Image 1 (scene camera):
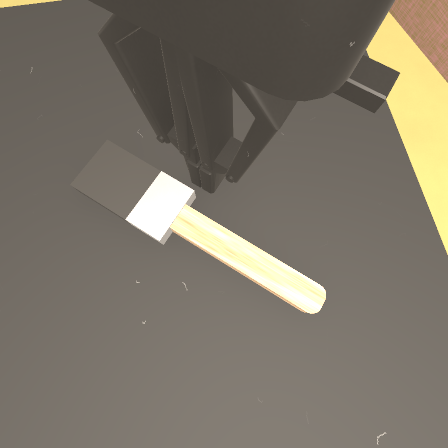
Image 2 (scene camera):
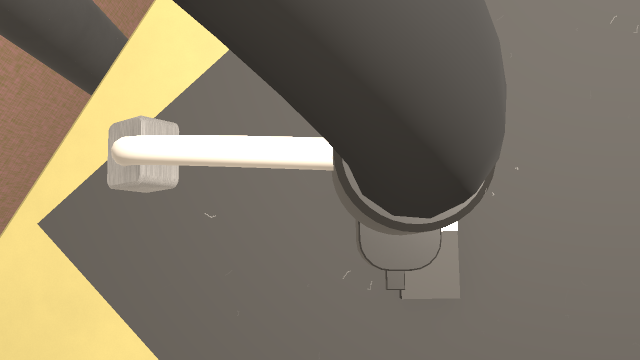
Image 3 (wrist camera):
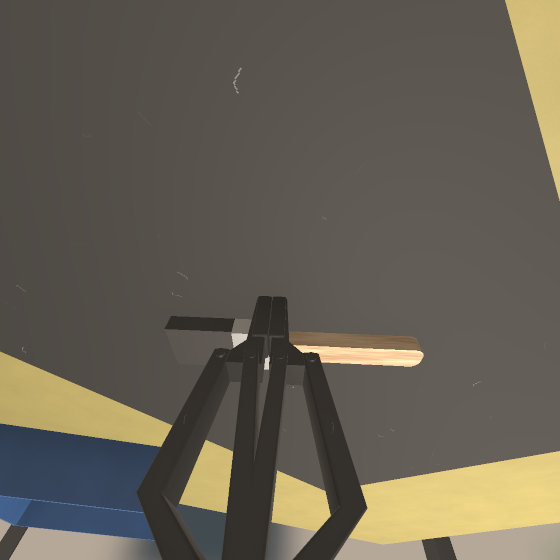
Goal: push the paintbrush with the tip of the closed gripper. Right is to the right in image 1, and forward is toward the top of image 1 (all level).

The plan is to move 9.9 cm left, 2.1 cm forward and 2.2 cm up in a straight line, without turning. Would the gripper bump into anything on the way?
Yes
